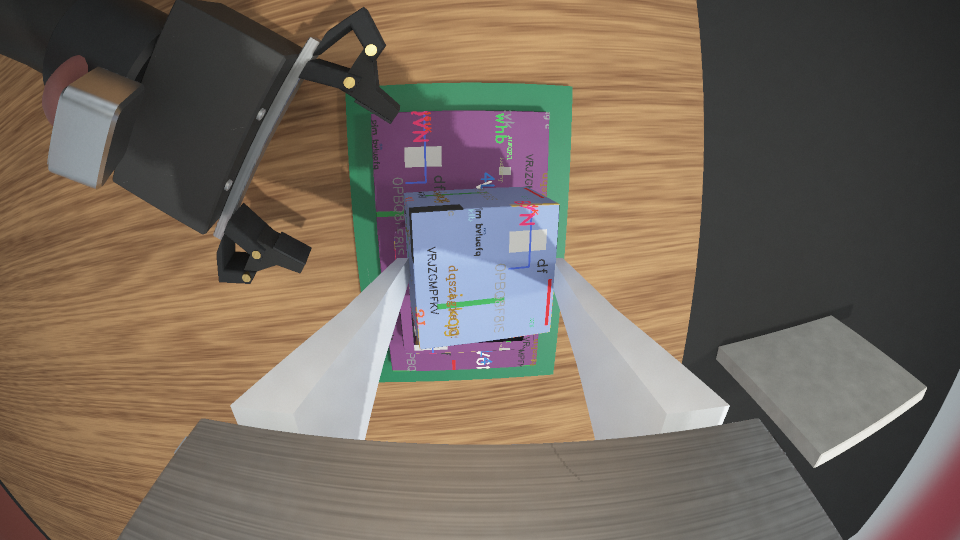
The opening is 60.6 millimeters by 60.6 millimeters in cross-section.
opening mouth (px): (468, 293)
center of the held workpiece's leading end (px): (467, 248)
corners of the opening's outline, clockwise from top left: (405, 239), (528, 235), (523, 340), (413, 345)
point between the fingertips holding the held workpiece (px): (479, 266)
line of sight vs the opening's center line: 25.2°
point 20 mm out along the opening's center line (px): (470, 311)
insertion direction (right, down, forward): [-0.08, -0.37, 0.93]
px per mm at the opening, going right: 1.9
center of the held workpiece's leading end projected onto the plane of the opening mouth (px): (466, 245)

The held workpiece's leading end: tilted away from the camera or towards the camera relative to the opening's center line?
towards

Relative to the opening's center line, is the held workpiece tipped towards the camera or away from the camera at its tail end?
away

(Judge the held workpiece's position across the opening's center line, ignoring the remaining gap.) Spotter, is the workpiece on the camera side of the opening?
Yes

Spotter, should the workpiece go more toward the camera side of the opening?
No

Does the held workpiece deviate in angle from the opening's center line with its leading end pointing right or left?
left
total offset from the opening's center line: 26.1 mm
